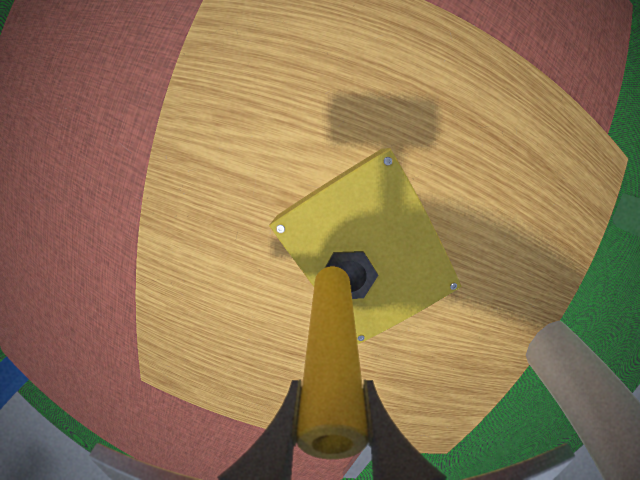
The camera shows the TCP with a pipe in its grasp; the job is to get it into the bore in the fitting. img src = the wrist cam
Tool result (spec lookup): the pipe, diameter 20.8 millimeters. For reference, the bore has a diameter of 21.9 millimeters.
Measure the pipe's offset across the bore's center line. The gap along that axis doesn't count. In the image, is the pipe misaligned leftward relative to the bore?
Yes
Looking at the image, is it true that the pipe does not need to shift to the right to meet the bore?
No
